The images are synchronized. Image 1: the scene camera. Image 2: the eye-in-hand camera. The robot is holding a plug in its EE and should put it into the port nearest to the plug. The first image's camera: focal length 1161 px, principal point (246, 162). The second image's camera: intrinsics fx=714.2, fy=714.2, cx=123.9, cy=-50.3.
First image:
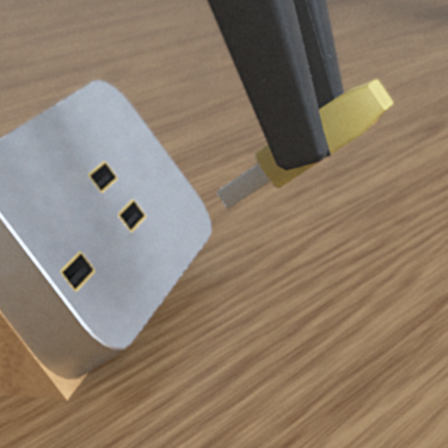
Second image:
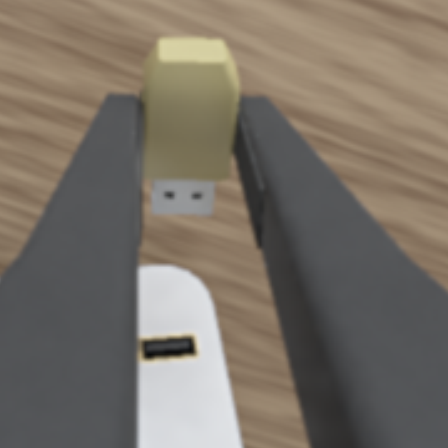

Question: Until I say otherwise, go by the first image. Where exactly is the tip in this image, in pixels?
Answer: (229, 195)
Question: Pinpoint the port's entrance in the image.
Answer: (78, 271)
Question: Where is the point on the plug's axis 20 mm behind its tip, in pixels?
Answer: (303, 145)
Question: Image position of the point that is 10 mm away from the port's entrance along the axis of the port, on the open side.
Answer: (110, 249)
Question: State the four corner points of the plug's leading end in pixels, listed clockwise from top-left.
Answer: (215, 192), (232, 180), (243, 197), (227, 209)
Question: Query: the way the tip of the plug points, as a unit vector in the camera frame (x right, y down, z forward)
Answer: [-0.78, 0.53, 0.33]
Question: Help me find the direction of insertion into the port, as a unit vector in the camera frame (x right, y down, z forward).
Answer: [-0.78, 0.53, 0.33]
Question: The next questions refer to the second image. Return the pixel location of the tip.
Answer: (181, 205)
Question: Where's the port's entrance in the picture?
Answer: (168, 347)
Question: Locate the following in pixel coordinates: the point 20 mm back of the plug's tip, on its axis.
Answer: (186, 133)
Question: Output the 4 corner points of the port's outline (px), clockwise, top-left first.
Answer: (139, 338), (194, 334), (198, 356), (142, 361)
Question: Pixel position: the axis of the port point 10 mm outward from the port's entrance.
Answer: (170, 321)
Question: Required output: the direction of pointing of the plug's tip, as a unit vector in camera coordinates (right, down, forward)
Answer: [0.00, 0.86, 0.52]
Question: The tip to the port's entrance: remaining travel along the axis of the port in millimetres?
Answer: 41.6 mm
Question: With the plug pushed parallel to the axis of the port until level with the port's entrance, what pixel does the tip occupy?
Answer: (173, 327)
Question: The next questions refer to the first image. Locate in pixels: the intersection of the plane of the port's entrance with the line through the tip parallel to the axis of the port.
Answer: (87, 289)
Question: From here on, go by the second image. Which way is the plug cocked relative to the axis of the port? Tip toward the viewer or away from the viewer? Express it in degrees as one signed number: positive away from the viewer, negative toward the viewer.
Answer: 0.0
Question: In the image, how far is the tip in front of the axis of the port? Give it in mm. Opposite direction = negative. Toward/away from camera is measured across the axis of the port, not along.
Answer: -4.8
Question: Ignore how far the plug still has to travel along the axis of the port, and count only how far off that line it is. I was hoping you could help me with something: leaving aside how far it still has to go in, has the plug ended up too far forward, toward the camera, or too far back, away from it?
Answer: back
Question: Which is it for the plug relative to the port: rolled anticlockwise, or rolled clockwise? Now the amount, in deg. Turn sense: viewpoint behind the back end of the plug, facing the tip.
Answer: clockwise, 6.3°
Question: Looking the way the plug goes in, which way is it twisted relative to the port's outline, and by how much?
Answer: Clockwise, 6.3°
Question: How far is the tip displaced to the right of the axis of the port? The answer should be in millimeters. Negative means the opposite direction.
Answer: 0.7
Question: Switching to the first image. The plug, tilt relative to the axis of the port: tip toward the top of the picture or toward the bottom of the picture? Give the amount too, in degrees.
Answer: 0.0°
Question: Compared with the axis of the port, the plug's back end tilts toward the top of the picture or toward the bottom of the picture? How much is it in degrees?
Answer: 0.0°
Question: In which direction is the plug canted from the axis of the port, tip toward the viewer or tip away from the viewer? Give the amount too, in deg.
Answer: 0.0°
